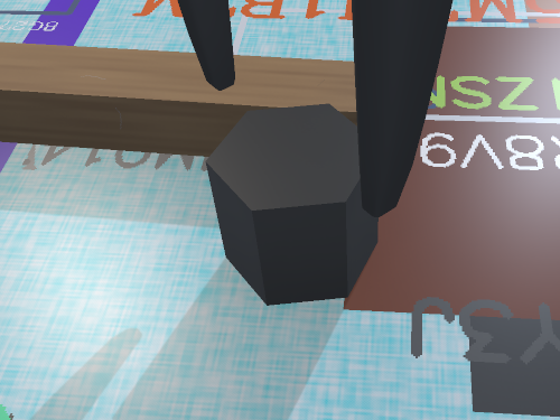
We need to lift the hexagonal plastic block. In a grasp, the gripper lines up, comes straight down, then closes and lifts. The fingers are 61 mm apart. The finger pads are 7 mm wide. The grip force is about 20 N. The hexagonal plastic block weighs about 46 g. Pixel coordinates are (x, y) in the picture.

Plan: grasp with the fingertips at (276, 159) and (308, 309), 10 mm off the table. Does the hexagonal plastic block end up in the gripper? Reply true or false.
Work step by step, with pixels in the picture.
Way in: clear.
The fingers overlap it by 27 mm from their tips.
Width at the pads: 39 mm
Once gripped, the pads press on it about 5° from head-on.
Weight: about 46 g
Center of mass: (298, 204), 3 mm horizontally from the middle of where it's gripped
The pads can hold that.
Answer: true
